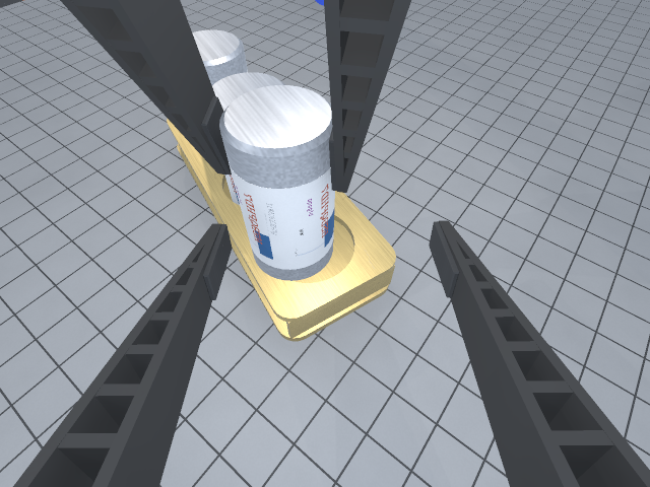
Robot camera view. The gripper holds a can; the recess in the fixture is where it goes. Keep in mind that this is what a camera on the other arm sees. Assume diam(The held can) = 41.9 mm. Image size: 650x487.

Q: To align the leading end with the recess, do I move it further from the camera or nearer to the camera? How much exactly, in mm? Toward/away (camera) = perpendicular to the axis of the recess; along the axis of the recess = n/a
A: 3 mm further

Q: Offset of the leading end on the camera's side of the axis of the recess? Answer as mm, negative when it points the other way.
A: 3

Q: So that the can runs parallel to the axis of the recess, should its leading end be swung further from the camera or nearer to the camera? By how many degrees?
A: 0 degrees
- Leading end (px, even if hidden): [293, 248]
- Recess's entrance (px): [308, 243]
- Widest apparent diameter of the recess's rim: 92 px
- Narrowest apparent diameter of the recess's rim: 73 px
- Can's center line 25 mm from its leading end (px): [289, 217]
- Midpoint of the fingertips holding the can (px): [284, 169]
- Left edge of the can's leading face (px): [257, 251]
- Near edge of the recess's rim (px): [312, 282]
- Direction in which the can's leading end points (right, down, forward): [0.00, 0.61, 0.79]

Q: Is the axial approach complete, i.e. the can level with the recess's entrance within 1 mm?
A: Yes
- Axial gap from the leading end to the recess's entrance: 0 mm
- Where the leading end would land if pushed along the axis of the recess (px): [293, 248]
